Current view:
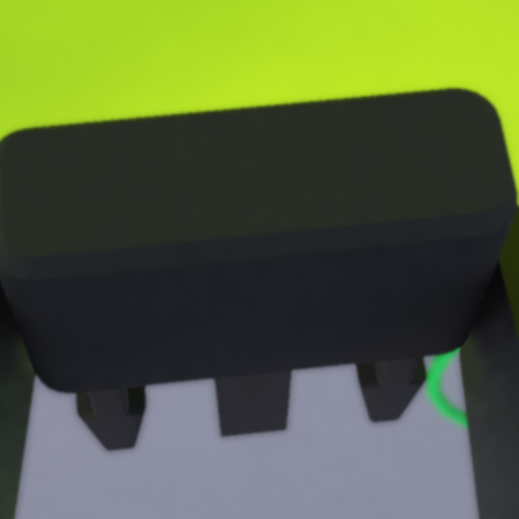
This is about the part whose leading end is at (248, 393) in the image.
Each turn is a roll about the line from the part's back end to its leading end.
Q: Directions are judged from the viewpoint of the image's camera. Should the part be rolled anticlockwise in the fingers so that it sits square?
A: No

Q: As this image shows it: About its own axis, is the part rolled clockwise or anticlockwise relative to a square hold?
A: Anticlockwise

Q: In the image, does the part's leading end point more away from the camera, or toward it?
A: Away
